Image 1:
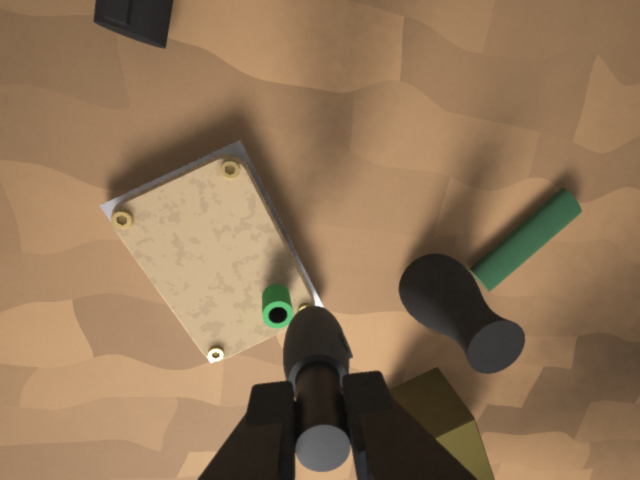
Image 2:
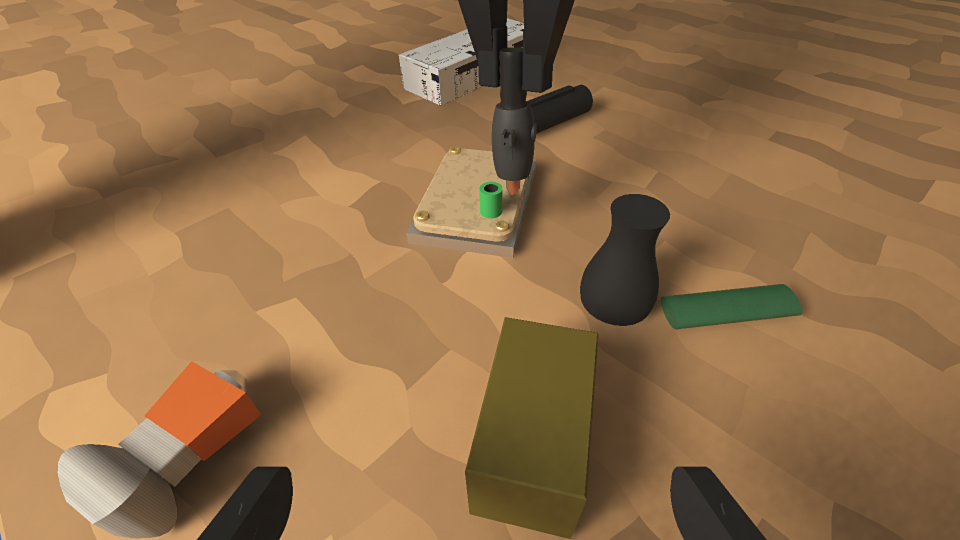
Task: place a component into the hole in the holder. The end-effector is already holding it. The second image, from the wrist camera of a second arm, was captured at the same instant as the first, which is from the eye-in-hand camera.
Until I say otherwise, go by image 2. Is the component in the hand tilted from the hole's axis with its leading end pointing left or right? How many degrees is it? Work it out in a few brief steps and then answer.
Leading end at (513, 193)
50 mm back along its center line: (513, 80)
If it were straight, that would be at (516, 87)
The difference has a component of 3.2 px left
At about 2.52 px/mm, that's 3.2 / 2.52 = 1.3 mm
Its tail end leans asin(1.3 / 50) = 1° that way, so its leading end points right
So: right, 1 degree
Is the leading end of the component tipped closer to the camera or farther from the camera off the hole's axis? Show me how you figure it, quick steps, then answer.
If it were straight, the component would be seen about 55° from end-on
It's seen about 64° from end-on
Its tail end leans 64 - 55 = 9° farther from the camera, so its leading end points closer to the camera
So: closer
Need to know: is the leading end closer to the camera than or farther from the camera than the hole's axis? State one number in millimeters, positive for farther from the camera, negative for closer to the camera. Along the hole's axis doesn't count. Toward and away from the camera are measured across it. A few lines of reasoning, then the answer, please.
Image 2: leading end at (513, 193), hole at (491, 188)
Image 1: leading end at (312, 314), hole at (277, 315)
Let g be the gap along the axis, d the offset away from image 2's camera, and s the offset to the right in image 2
s ≈ 10.4 mm
In image 2 it looks -2.3 mm out along the axis: 0.82 g + 0.57 d - 0.02 s = -2.3
In image 1 it looks 1.4 mm out along the axis: 0.52 g - 0.73 d - 0.43 s = 1.4
Solving: g = 2.0 mm, d = -6.6 mm
So: -6.6
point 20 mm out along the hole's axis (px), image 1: (281, 349)
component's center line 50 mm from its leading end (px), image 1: (319, 408)
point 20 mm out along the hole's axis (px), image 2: (490, 151)
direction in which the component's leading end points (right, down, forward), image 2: [0.04, 0.82, 0.58]
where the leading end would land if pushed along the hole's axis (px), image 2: (512, 196)
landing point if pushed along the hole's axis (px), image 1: (311, 311)
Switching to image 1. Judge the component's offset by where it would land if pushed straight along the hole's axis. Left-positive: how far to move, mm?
12.3 mm
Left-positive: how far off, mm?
-12.3 mm
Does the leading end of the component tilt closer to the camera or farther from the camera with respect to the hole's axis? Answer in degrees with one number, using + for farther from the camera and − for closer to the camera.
+8
